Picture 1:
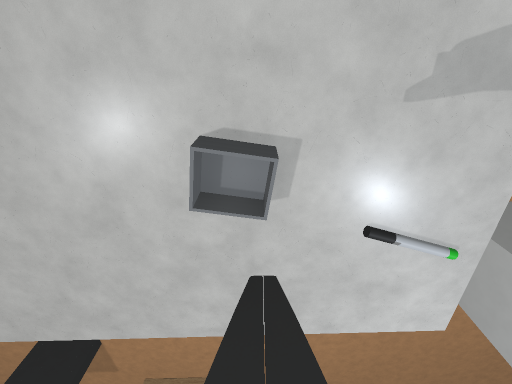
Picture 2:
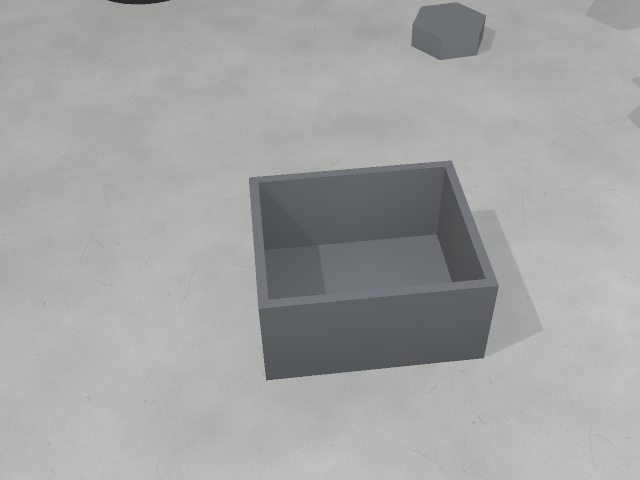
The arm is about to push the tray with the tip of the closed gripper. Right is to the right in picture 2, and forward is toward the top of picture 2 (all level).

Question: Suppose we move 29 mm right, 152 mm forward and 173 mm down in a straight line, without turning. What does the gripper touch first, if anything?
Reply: Nothing
